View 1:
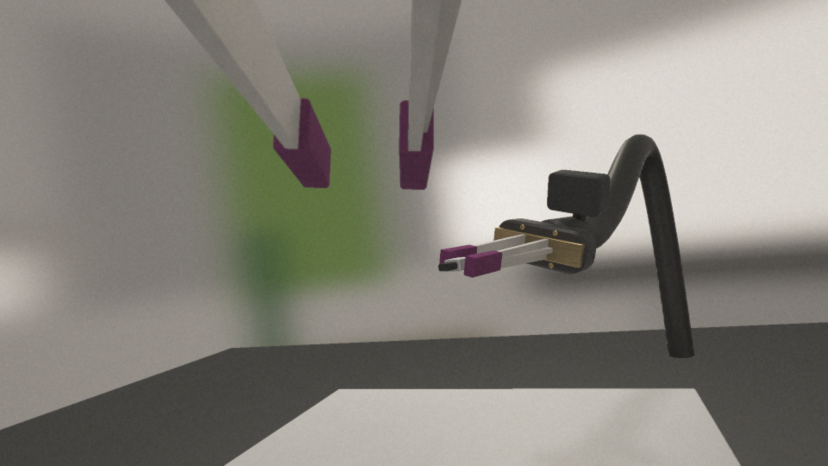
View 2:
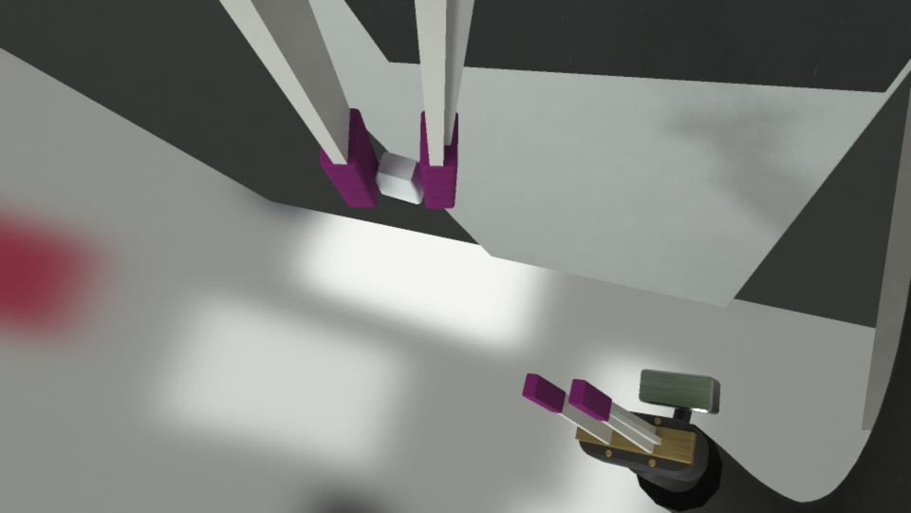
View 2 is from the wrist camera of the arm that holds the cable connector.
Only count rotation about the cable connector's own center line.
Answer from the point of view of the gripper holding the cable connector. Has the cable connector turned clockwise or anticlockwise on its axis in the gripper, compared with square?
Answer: clockwise
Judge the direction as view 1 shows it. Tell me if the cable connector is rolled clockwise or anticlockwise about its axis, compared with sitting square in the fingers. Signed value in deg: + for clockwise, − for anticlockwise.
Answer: -16.1
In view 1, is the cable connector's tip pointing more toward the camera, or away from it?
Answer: toward
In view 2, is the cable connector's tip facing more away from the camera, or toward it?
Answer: away
